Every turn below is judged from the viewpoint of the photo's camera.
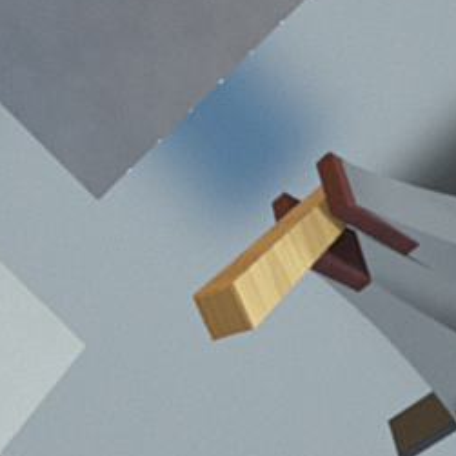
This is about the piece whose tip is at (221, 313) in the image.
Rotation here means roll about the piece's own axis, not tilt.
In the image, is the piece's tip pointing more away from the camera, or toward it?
Toward

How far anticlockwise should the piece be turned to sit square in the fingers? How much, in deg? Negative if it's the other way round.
20

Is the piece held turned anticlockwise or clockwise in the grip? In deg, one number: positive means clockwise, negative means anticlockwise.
20
